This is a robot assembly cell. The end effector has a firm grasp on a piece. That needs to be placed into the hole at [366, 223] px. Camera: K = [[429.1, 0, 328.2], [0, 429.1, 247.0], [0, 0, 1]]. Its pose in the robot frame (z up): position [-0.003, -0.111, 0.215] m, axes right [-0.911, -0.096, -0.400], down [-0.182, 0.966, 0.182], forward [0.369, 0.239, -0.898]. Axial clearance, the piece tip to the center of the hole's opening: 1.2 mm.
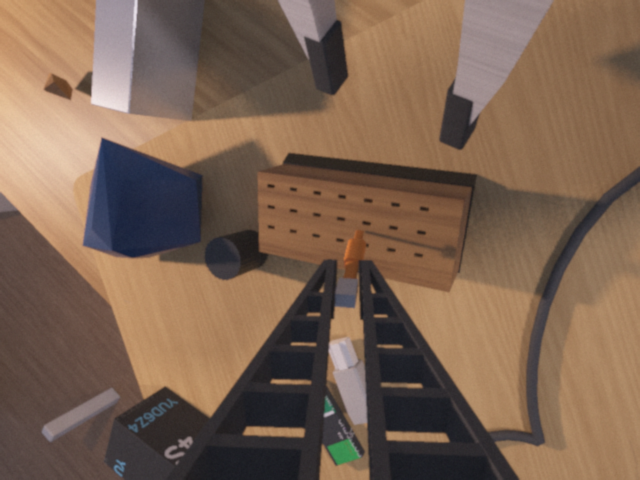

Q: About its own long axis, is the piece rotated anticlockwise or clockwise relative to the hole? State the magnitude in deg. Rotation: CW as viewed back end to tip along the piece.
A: Can't tell exactly from this view: somewhere between 19° clockwise and 12° anticlockwise. A closer look or another angle would help.
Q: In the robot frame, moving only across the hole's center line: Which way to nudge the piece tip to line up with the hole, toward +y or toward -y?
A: -y
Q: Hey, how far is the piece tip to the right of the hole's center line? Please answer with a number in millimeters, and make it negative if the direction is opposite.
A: -3
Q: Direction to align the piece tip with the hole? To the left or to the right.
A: right
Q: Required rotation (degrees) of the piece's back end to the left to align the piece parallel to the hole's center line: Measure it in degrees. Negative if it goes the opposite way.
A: 15
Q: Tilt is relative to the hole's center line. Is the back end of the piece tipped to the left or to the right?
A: right
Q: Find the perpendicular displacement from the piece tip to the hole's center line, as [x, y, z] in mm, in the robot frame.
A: [-2.6, -3.9, 0.6]
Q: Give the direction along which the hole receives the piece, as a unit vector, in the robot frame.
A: [0.00, -0.14, -0.99]
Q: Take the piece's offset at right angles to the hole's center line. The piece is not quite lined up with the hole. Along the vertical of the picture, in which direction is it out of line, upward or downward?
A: Downward
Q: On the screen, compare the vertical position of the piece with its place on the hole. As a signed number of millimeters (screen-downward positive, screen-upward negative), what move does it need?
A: -4 mm
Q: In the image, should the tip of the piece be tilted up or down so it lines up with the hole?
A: down
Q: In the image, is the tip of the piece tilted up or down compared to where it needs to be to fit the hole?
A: up
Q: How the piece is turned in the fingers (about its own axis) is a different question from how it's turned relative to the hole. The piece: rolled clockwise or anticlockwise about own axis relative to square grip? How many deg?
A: Unclear from this view: probably between 14° clockwise and 16° anticlockwise. I'd look again from closer, or from another side.
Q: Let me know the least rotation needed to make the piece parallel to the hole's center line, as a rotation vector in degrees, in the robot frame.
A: [5, 16, -2]
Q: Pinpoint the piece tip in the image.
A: [359, 231]
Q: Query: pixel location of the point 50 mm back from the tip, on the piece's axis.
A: [347, 287]
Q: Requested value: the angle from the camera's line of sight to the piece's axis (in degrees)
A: 24°
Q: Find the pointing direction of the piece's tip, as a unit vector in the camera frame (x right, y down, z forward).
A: [0.15, -0.43, 0.89]
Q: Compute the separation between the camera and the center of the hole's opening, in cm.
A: 19.8 cm
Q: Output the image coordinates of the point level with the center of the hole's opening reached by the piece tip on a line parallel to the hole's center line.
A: [360, 230]
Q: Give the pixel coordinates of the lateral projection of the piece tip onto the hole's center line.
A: [365, 224]
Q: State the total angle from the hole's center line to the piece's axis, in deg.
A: 16°
